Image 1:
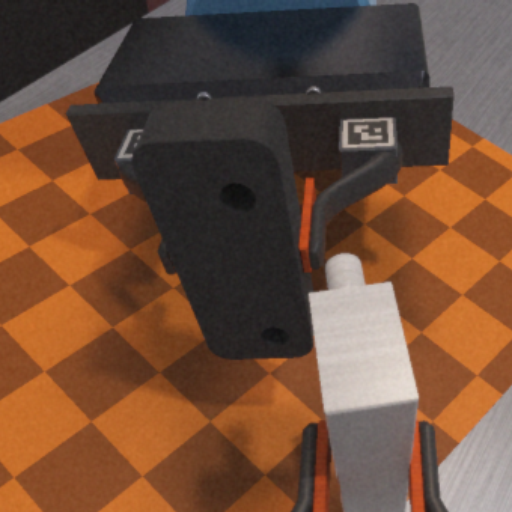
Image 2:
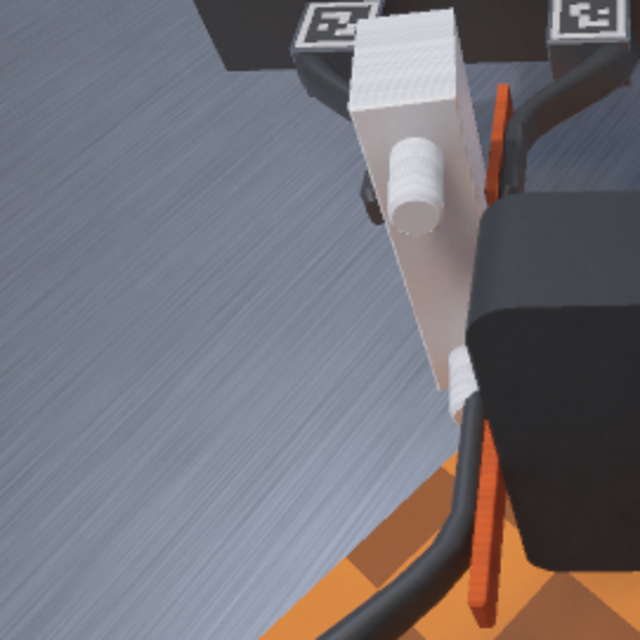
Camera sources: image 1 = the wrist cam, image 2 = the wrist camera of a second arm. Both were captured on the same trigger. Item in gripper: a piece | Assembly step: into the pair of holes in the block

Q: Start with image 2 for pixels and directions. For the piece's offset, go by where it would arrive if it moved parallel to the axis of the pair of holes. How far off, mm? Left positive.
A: 21 mm
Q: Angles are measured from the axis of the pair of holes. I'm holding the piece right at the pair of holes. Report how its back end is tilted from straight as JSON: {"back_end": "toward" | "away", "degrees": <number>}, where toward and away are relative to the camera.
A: {"back_end": "away", "degrees": 7}
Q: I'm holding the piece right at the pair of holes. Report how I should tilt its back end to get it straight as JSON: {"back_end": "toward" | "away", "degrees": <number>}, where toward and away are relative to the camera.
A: {"back_end": "toward", "degrees": 7}
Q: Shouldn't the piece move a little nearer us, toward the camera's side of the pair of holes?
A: Yes
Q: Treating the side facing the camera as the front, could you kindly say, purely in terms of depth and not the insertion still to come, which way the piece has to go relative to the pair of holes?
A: Toward the front
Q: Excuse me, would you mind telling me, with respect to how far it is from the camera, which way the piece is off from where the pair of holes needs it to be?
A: Too far from the camera
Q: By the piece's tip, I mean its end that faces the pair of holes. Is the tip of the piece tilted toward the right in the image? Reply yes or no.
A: yes
